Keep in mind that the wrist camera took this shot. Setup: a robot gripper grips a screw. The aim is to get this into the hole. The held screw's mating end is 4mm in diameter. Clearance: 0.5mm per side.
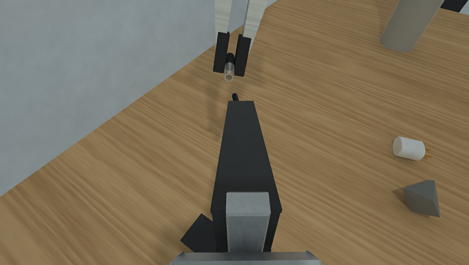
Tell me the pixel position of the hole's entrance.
(228, 77)
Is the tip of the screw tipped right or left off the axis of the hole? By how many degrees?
Can't tell exactly from this view: somewhere between 32° left and 0°. A closer look or another angle would help.
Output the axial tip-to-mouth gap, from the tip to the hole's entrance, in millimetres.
26 mm
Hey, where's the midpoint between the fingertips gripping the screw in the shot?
(240, 116)
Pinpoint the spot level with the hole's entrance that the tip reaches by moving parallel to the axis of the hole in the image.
(234, 76)
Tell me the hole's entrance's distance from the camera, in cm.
19.1 cm
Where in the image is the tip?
(234, 95)
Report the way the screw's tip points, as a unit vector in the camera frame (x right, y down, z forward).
[-0.17, -0.65, 0.74]
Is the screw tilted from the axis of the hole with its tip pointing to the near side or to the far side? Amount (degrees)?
Can't tell exactly from this view: somewhere between 11° to the near side and 25° to the far side. A closer look or another angle would help.
